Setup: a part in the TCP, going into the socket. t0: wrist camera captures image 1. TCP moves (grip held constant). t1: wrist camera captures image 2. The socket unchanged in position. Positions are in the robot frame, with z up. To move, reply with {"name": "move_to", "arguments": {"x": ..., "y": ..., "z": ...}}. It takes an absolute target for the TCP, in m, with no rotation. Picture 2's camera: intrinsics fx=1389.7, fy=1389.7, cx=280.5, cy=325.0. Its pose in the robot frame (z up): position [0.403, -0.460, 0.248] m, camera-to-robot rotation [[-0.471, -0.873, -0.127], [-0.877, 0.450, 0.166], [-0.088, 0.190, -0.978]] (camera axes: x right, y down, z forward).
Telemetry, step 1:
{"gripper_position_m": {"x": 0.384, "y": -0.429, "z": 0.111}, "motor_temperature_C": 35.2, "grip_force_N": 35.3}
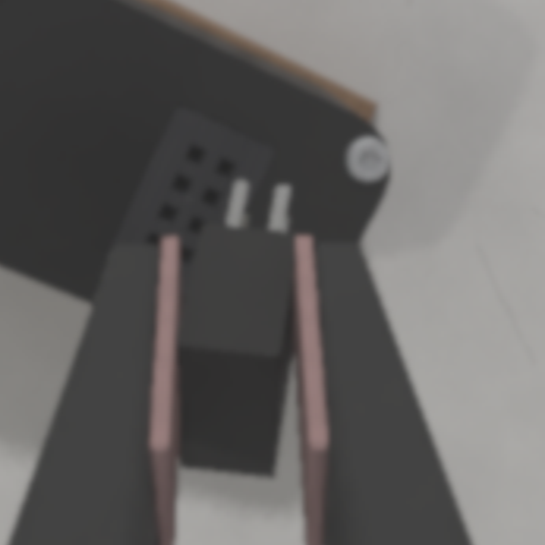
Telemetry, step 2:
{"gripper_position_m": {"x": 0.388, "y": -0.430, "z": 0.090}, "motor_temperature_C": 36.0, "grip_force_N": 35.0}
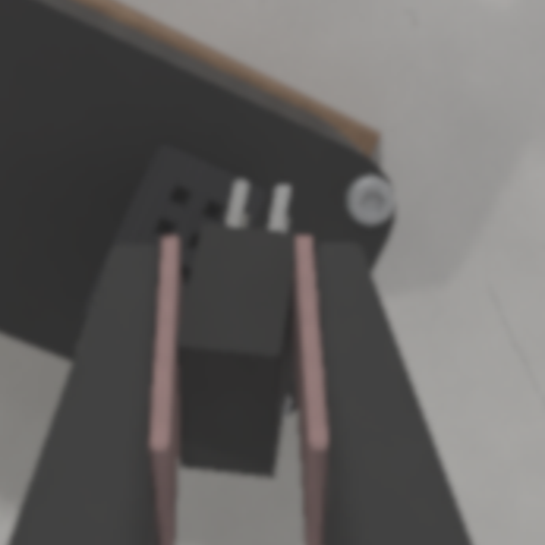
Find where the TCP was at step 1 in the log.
{"x": 0.384, "y": -0.429, "z": 0.111}
